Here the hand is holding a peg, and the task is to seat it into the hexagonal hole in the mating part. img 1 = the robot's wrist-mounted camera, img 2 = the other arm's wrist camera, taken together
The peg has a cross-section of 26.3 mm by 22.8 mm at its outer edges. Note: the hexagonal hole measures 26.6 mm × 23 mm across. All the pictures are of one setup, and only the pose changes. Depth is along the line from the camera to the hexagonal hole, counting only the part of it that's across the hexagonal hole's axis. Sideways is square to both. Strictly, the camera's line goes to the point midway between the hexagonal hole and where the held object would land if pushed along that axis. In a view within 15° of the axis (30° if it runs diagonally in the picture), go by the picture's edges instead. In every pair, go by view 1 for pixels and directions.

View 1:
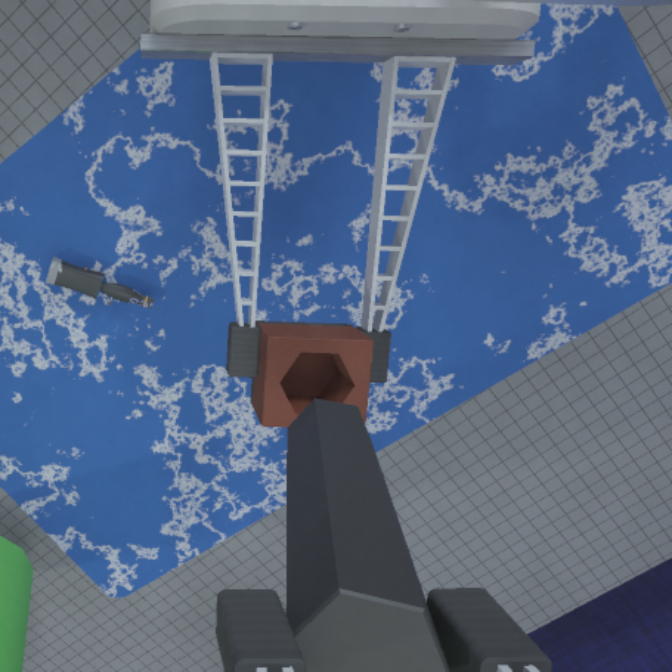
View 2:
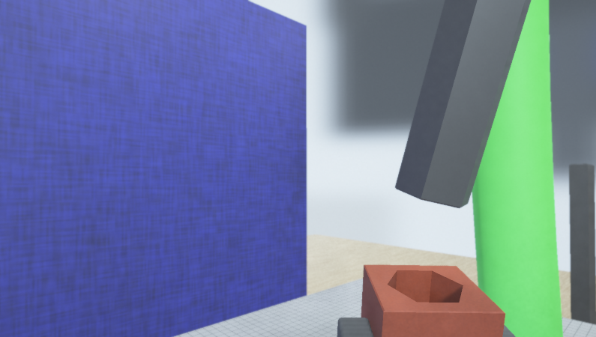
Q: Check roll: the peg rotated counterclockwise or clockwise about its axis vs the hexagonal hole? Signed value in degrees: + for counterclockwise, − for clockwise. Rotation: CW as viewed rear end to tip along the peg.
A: -5
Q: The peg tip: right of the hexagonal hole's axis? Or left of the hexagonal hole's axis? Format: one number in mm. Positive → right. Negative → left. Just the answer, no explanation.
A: -2.7
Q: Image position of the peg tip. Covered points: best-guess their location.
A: (329, 435)
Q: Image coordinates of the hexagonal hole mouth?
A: (317, 384)
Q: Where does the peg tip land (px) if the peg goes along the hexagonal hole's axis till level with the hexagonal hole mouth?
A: (308, 406)

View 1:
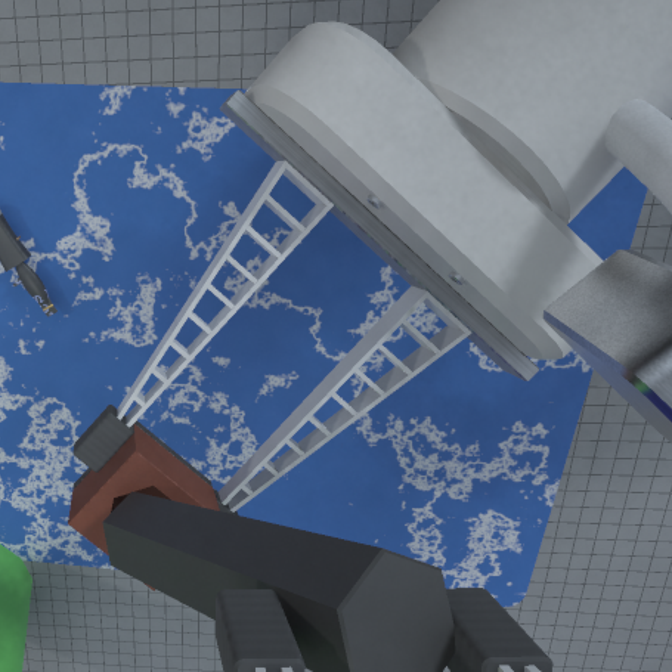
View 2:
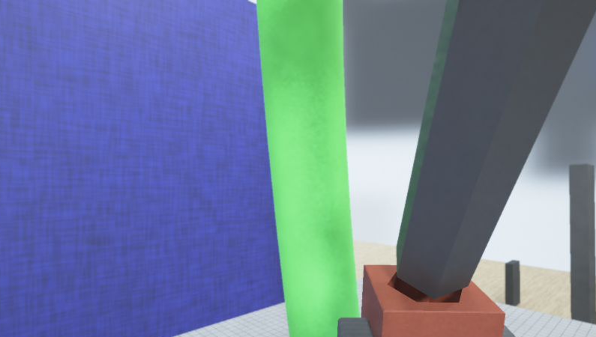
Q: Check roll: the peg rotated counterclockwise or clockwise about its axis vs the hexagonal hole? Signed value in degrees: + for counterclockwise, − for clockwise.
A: 18
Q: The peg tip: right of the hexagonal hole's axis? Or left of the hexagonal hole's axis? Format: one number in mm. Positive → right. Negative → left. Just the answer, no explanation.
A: -2.0
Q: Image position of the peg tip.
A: (139, 533)
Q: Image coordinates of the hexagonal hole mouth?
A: (145, 523)
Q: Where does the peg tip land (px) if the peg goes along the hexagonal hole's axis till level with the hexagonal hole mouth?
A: (138, 523)

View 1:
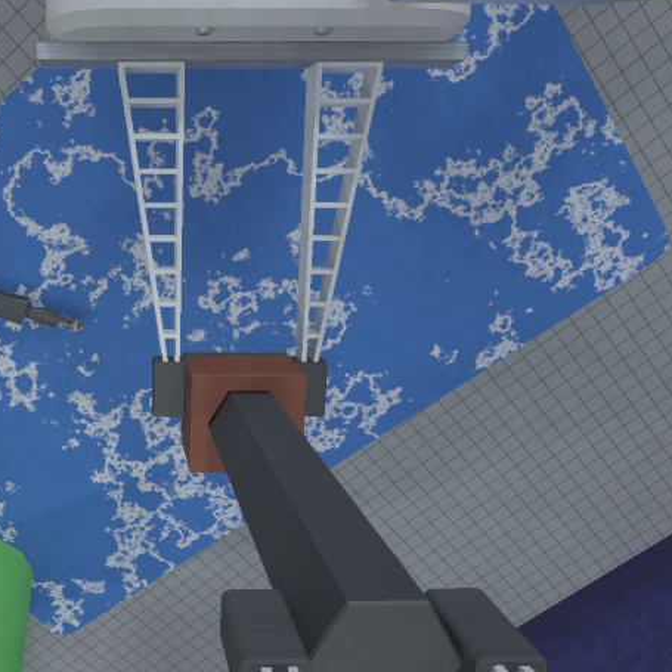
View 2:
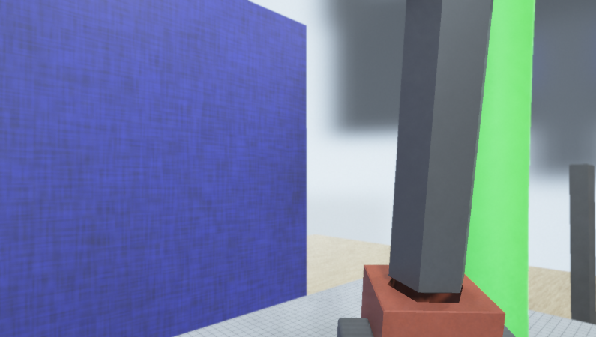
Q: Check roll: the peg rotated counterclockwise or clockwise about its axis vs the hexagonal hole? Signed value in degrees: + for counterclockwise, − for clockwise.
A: 0
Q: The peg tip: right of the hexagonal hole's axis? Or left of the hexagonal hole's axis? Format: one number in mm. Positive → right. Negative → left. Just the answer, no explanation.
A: -0.1
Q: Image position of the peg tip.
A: (249, 427)
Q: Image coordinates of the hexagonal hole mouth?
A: (248, 424)
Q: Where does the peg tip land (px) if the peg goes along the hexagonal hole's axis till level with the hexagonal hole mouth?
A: (247, 424)
